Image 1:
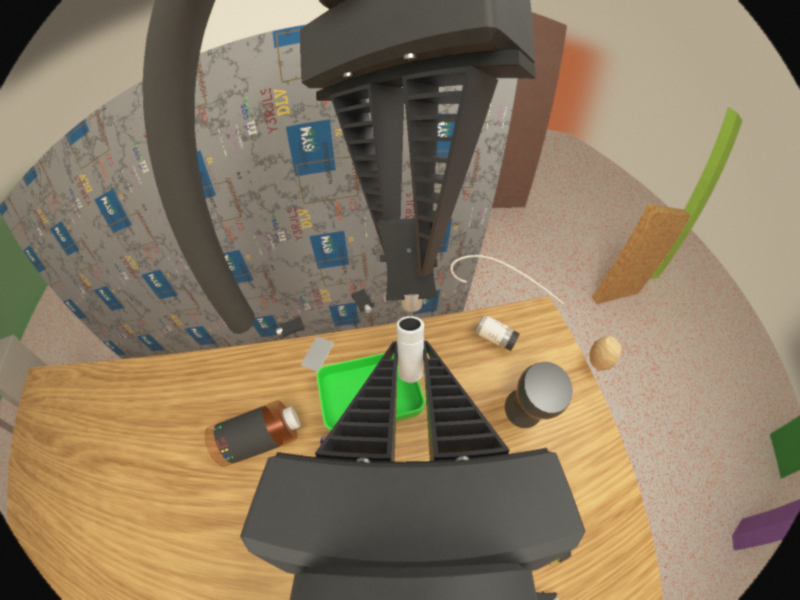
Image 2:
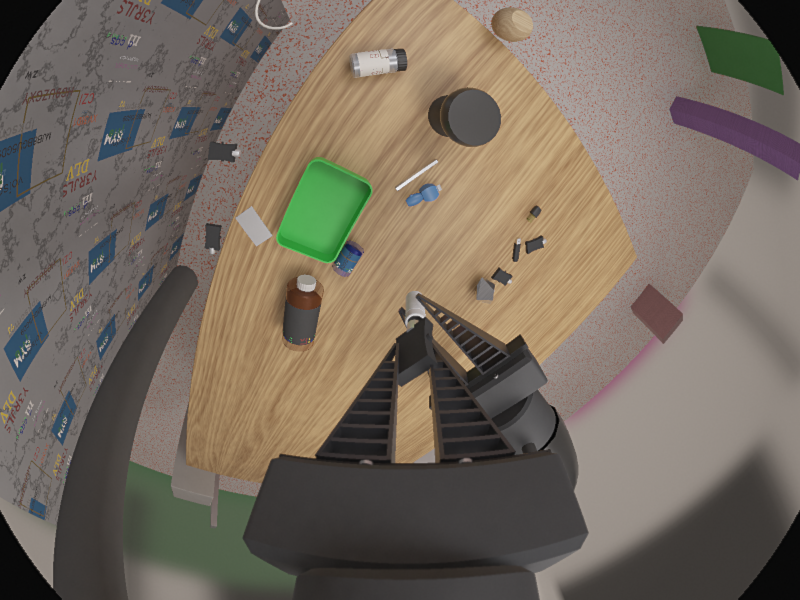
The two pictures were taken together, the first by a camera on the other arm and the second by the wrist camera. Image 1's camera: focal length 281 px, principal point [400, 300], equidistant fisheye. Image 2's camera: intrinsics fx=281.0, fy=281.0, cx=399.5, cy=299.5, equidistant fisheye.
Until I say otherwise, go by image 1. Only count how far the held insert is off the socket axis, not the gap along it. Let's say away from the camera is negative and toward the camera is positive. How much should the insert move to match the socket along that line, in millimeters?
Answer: +3.1 mm
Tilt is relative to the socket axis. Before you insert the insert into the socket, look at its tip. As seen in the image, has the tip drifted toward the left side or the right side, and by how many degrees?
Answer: The right side, 2 degrees
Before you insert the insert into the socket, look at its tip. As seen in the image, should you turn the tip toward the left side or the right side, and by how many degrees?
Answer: The left side, 2 degrees
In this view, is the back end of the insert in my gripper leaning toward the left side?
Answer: Yes
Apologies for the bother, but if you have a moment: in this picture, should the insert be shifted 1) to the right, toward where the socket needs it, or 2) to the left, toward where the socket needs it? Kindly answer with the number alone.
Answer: 2
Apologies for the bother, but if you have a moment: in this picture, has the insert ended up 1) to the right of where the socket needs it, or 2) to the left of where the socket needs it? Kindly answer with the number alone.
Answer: 1
